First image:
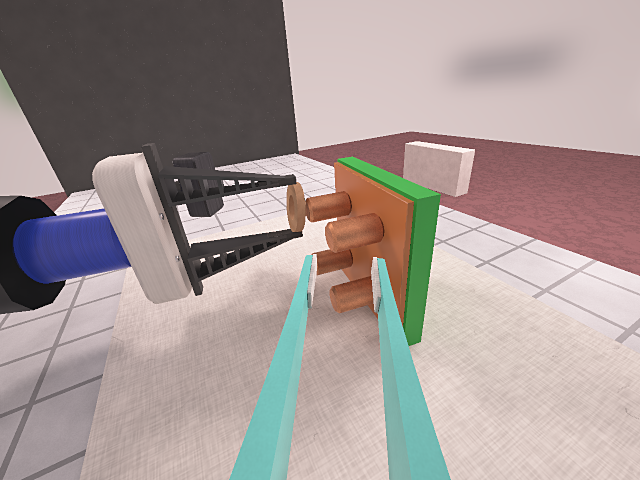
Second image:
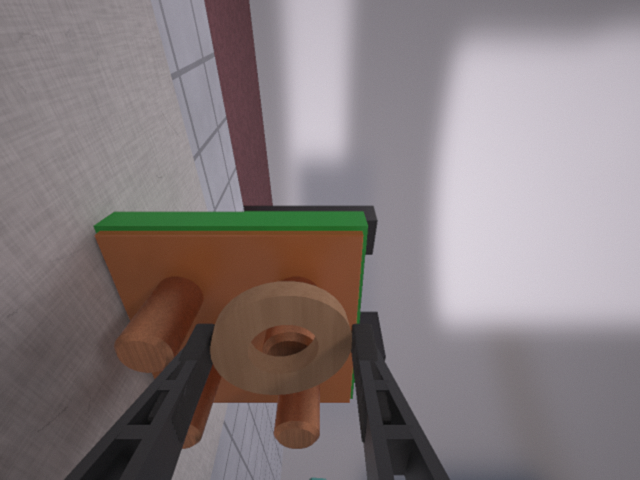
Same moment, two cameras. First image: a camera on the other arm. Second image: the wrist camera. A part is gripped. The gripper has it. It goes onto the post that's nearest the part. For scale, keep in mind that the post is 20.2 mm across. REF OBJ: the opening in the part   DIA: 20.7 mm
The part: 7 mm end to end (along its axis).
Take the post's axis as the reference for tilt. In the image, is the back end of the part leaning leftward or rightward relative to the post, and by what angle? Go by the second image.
Rightward, 8°
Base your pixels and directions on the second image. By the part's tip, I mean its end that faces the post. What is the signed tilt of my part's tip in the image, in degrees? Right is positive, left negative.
-8°
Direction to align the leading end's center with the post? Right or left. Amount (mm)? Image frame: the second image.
3.4 mm right
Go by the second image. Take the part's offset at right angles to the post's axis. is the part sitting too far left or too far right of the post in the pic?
too far left
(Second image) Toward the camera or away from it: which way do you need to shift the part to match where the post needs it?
Away
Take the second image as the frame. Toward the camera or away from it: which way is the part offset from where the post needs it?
Toward
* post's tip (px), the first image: [307, 210]
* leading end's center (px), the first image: [299, 207]
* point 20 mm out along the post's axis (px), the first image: [282, 215]
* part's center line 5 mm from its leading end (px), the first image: [293, 207]
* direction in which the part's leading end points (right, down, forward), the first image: [0.95, -0.09, 0.31]
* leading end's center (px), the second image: [283, 333]
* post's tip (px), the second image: [290, 357]
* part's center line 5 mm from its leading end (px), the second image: [283, 346]
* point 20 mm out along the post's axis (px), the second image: [284, 415]
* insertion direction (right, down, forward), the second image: [0.00, -0.49, 0.87]
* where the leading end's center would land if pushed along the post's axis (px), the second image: [284, 326]
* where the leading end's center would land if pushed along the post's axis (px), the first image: [302, 206]
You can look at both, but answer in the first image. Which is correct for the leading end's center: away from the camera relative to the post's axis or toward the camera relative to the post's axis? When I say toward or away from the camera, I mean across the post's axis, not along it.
away
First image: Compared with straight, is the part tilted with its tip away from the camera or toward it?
It's tilted with its tip away from the camera.
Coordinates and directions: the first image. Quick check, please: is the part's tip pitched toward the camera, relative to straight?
No
